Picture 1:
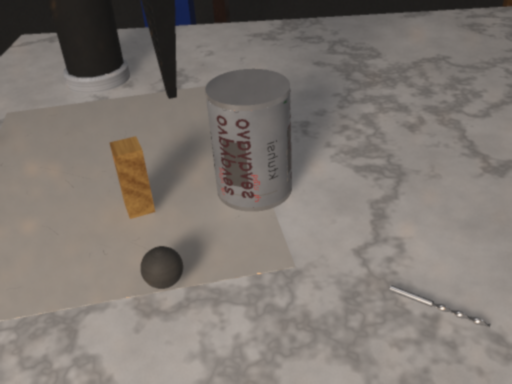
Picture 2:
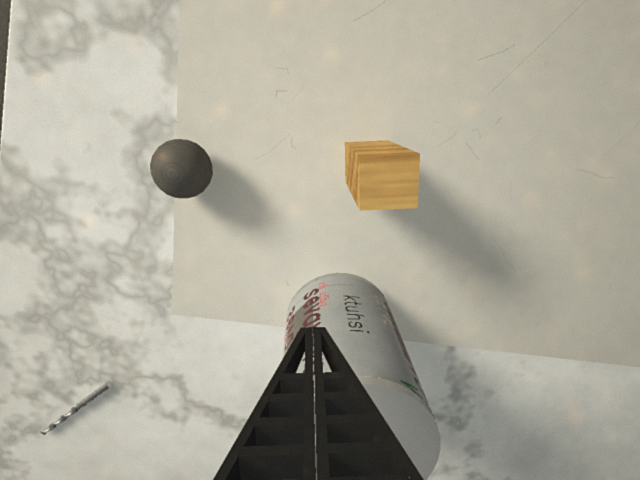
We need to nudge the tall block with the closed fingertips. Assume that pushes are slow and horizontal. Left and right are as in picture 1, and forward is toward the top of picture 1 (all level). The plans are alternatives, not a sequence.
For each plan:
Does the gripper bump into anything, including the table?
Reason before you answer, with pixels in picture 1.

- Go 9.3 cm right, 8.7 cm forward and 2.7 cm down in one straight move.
Path of the gripper's tip: (171, 96) to (284, 76)
Height above the table: 12.4 cm to 9.7 cm
After 6.7 cm, a finger hits the can at (231, 85).
Answer: Yes.

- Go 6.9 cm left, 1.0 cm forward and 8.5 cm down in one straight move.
Path of the gripper's tip: (171, 96) to (110, 180)
Height above the table: 12.4 cm to 3.9 cm
After 7.1 cm, a finger hits the tall block at (133, 150).
Answer: Yes.

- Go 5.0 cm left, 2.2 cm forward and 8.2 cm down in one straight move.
Path of the gripper's tip: (171, 96) to (133, 169)
Height above the table: 12.4 cm to 4.2 cm
After 6.6 cm, a finger hits the tall block at (140, 145).
Answer: Yes.
